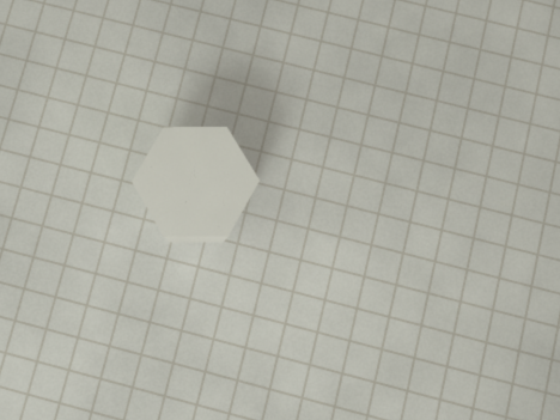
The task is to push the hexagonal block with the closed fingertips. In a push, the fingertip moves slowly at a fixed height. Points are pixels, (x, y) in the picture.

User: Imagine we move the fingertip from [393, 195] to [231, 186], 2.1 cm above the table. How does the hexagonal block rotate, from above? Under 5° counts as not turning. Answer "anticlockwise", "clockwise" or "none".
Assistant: none

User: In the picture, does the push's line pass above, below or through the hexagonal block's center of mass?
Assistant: Through it

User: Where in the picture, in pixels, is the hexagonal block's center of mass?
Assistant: [195, 188]
